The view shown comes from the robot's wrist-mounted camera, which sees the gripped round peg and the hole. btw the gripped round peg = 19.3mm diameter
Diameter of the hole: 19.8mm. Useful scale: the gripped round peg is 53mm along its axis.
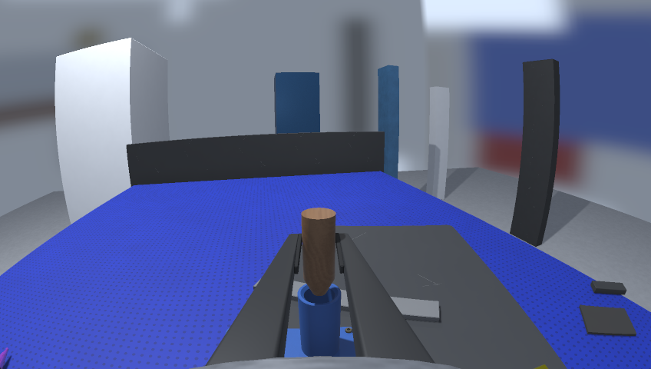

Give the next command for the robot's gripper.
It's lined up and straight, so slide it straight in.
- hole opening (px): [319, 292]
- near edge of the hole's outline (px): [319, 301]
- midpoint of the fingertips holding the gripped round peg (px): [318, 236]
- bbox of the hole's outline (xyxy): [303, 283, 334, 301]
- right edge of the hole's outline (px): [334, 292]
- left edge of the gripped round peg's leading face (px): [312, 292]
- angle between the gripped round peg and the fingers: 90°
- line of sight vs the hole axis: 54°
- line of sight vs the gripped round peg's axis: 54°
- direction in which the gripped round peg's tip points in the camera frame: [0.01, 0.98, 0.22]
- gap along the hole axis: 0 mm
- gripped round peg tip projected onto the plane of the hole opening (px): [319, 292]
